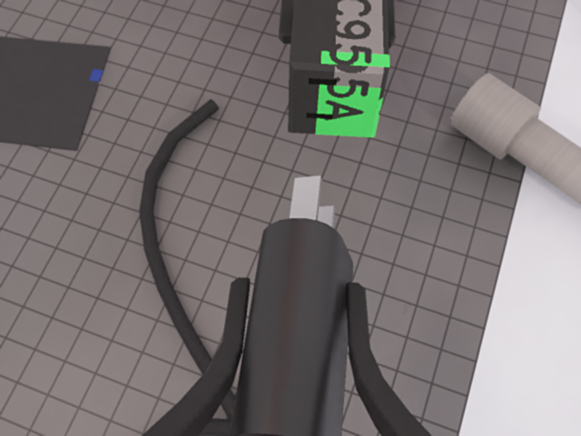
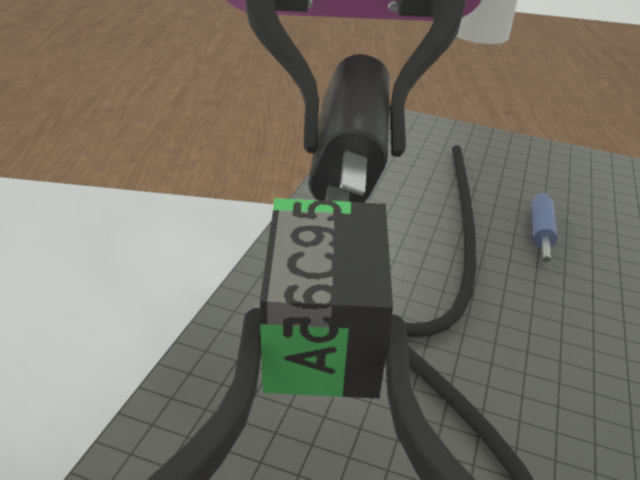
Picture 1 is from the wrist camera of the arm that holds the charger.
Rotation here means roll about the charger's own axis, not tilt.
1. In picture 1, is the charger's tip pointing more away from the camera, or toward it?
away
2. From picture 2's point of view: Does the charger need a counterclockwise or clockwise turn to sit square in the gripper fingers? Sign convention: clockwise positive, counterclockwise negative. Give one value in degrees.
-18.3
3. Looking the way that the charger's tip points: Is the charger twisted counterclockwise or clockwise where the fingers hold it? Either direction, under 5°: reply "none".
counterclockwise
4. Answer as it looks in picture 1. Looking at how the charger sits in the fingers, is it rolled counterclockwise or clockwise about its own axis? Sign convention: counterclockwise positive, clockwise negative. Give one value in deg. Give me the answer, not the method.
+18.3
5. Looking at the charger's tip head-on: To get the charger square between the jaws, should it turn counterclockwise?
yes
